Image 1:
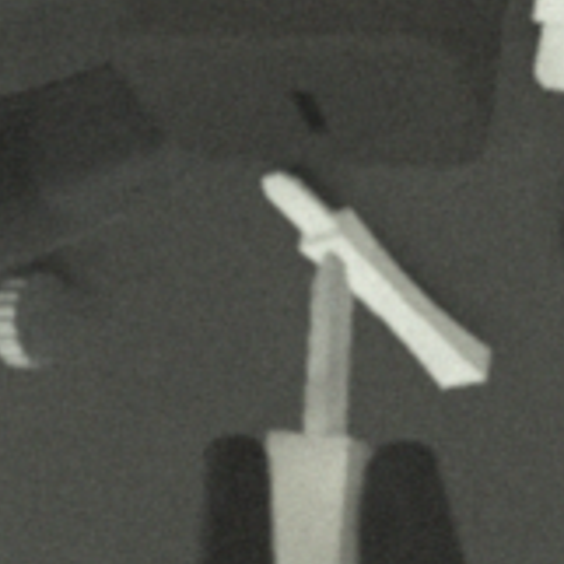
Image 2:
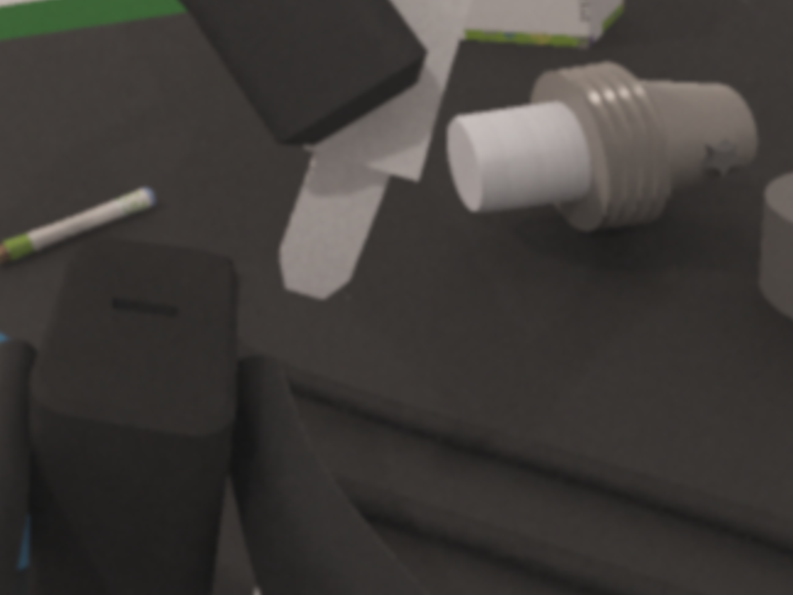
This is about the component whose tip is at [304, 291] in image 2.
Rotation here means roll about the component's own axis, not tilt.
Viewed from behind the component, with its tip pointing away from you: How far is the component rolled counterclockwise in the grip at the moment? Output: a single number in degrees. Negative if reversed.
20
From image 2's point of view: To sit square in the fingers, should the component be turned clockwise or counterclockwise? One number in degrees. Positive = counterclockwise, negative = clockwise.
-20
